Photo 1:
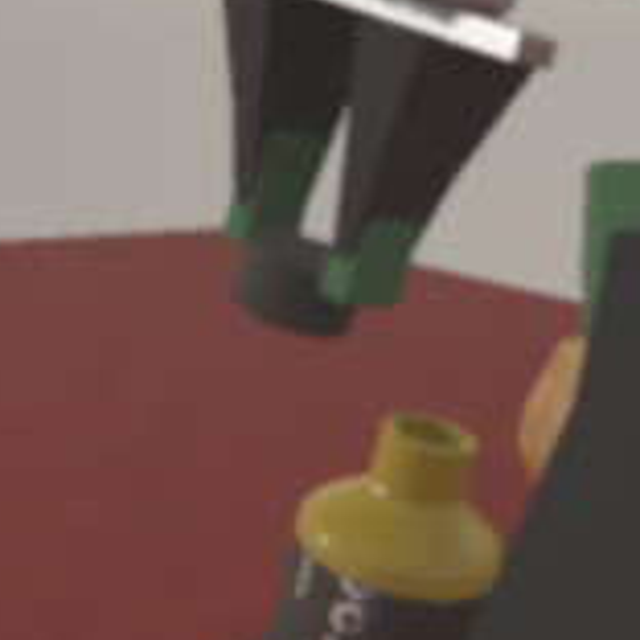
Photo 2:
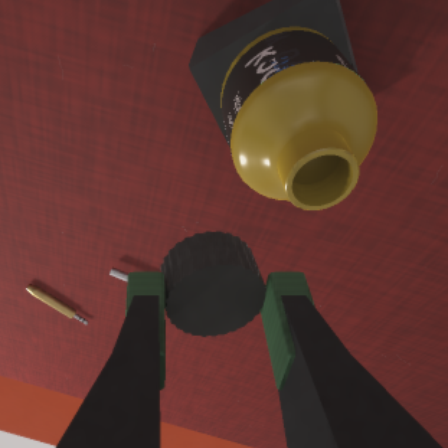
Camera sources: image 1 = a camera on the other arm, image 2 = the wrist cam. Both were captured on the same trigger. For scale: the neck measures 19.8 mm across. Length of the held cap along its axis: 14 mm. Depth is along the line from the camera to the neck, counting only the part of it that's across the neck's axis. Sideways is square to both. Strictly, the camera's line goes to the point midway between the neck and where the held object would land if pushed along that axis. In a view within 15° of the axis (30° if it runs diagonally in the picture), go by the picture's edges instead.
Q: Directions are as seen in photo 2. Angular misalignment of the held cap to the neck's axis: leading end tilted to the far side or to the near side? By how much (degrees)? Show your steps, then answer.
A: Leading end at (206, 269)
10 mm back along its center line: (213, 293)
If it were straight, that would be at (209, 295)
The difference has a component of 0.2 px to the near side
At about 2.63 px/mm, that's 0.2 / 2.63 = 0.1 mm
Its back end leans asin(0.1 / 10) = 1° that way, so its leading end points to the far side
Answer: Far side, 1°
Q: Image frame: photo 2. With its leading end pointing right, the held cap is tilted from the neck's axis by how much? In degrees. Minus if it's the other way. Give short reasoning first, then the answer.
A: Leading end at (206, 269)
10 mm back along its center line: (213, 293)
If it were straight, that would be at (209, 295)
The difference has a component of 3.8 px right
At about 3.75 px/mm, that's 3.8 / 3.75 = 1.0 mm
Its back end leans asin(1.0 / 10) = 6° that way, so its leading end points left
Answer: -6
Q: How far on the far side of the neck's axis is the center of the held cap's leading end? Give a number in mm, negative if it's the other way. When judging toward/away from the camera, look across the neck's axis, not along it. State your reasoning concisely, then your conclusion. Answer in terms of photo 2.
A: Photo 2: leading end at (206, 269), neck at (322, 181)
Photo 1: leading end at (289, 311), neck at (431, 432)
Let g be the gap along the axis, d the offset away from photo 2's camera, and s the offset to the right in photo 2
s ≈ -35.9 mm
In photo 2 it looks 7.8 mm out along the axis: 0.61 g + 0.78 d + 0.17 s = 7.8
In photo 1 it looks 16.4 mm out along the axis: 0.95 g - 0.3 d - 0.12 s = 16.4
Solving: g = 14.7 mm, d = 6.3 mm
Answer: 6.3
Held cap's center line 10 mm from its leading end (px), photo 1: (305, 268)
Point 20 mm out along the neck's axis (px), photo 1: (456, 342)
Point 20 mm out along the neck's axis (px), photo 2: (343, 227)
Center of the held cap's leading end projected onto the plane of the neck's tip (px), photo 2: (203, 235)
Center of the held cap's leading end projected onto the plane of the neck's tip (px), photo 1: (272, 376)
